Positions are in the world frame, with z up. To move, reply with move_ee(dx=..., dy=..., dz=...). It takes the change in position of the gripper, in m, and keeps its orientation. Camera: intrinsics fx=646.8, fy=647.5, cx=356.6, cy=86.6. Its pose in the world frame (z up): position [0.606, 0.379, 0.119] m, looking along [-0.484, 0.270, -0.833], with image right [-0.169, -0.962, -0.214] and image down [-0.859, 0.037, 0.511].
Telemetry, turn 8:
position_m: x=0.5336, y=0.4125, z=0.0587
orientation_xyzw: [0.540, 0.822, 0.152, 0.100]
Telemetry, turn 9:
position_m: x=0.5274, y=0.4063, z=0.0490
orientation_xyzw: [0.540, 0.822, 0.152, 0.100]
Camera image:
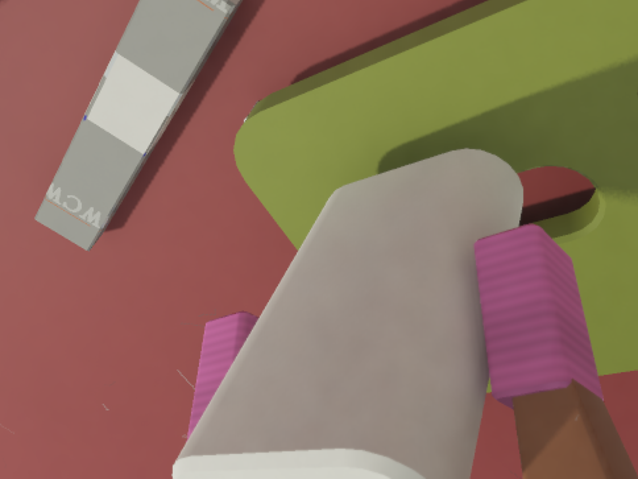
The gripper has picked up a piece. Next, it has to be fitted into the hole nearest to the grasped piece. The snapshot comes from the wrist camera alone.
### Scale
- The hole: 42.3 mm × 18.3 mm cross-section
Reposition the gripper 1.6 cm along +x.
move_ee(dx=0.0160, dy=0.0000, dz=0.0000)
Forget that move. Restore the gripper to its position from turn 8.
move_ee(dx=0.0062, dy=0.0062, dz=0.0097)
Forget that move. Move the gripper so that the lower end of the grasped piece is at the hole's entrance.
move_ee(dx=-0.0133, dy=-0.0132, dz=-0.0095)
